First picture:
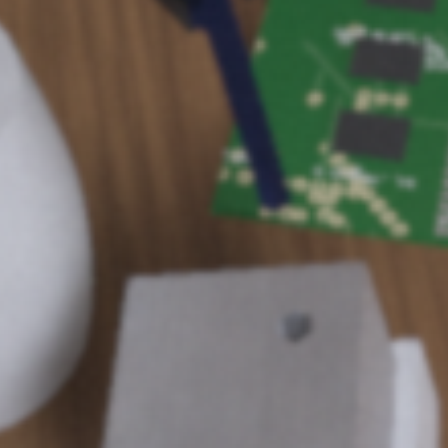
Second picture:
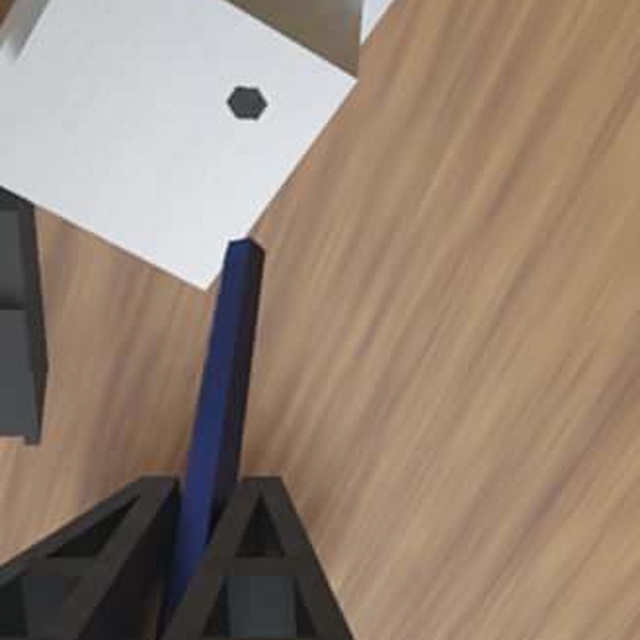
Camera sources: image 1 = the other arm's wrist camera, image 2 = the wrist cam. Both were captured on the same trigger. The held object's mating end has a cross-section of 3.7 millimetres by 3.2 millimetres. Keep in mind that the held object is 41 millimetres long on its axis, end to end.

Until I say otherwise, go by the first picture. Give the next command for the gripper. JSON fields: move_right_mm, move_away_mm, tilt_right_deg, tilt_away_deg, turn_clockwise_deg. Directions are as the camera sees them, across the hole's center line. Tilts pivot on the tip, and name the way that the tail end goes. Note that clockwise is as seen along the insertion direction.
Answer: {"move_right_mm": -2.7, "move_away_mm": 1.2, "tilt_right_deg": -2, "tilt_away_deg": -2, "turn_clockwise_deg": 15}
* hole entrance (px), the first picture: (295, 326)
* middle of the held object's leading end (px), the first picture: (276, 200)
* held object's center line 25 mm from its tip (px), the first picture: (223, 29)
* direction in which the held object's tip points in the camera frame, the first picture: [0.20, 0.70, 0.69]
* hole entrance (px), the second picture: (246, 103)
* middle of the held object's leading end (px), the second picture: (244, 253)
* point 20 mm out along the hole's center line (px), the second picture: (218, 214)
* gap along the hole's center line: 23 mm
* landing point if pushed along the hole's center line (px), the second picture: (272, 120)
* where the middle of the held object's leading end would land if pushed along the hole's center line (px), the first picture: (321, 326)
